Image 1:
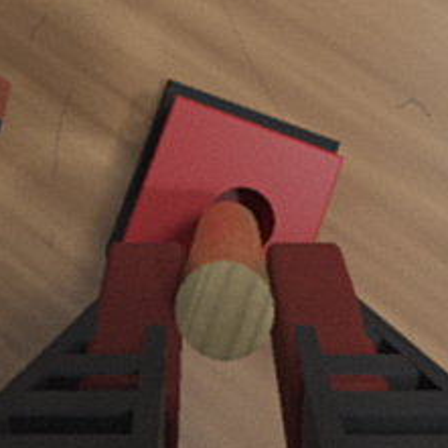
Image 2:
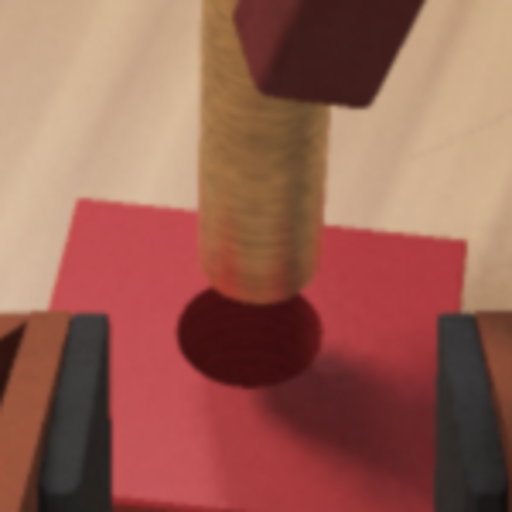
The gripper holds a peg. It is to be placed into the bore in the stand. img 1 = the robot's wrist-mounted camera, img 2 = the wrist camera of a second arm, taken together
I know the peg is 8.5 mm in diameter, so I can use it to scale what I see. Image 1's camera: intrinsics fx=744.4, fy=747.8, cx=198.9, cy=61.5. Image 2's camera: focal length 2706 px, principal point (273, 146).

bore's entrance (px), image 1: (241, 220)
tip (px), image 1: (227, 232)
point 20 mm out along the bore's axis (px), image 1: (250, 244)
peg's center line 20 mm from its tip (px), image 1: (226, 261)
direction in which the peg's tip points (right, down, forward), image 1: [0.04, 0.06, 1.00]
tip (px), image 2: (259, 255)
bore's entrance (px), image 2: (249, 332)
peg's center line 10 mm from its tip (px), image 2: (263, 155)
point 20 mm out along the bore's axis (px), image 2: (253, 131)
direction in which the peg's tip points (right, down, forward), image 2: [-0.03, 0.68, 0.73]
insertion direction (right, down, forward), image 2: [-0.02, 0.71, 0.70]
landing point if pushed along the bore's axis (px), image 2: (257, 358)
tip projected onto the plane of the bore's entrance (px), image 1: (225, 220)
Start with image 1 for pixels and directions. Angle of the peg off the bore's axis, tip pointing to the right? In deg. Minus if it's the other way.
3
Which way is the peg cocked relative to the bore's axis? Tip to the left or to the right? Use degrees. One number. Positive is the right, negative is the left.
3
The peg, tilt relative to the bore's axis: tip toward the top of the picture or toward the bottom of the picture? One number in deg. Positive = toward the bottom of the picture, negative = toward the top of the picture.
0
